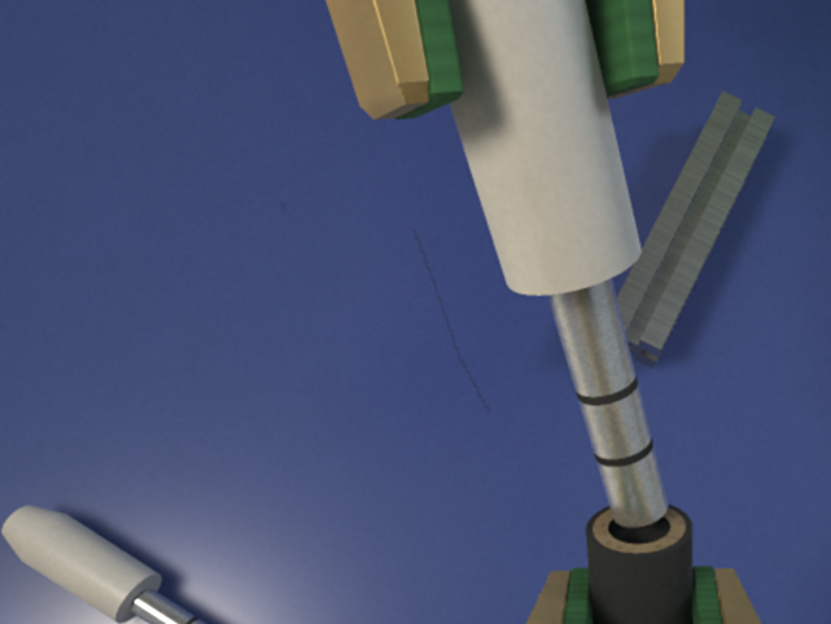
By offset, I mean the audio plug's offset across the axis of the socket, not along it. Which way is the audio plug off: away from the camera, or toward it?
away
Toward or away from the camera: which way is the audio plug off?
Away from the camera
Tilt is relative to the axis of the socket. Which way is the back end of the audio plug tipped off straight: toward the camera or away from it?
The back end is tipped toward the camera.
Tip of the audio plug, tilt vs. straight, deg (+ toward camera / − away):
-5°
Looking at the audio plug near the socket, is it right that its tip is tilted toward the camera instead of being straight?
No
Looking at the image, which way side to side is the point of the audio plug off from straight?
Right
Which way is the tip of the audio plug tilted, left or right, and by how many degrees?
Right, 11 degrees
